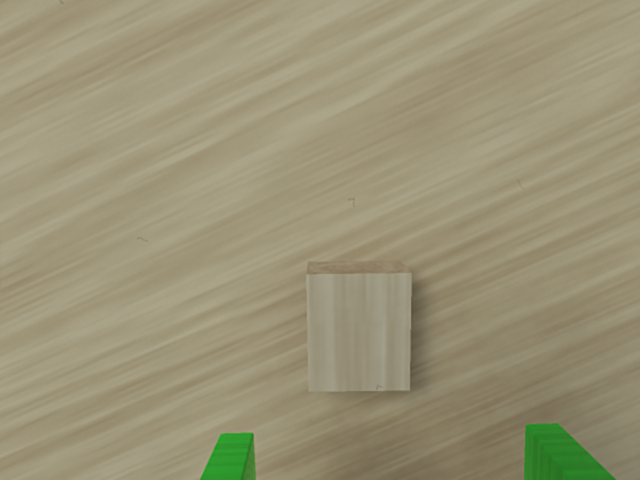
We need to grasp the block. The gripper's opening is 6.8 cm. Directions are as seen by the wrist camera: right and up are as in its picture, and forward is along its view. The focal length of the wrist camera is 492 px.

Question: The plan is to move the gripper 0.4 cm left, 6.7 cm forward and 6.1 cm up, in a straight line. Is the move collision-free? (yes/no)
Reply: no

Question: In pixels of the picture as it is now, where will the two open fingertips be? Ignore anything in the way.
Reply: [267, 226] and [442, 220]

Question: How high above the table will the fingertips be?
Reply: -0.6 cm

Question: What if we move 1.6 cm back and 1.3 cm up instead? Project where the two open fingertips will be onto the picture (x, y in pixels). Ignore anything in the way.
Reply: [245, 434] and [553, 425]

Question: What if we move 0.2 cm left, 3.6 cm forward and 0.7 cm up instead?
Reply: [264, 389] and [473, 383]

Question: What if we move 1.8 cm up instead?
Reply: [255, 389] and [524, 380]

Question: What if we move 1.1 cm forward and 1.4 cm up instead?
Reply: [260, 392] and [507, 384]

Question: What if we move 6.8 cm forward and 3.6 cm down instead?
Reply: [278, 473] and [452, 468]
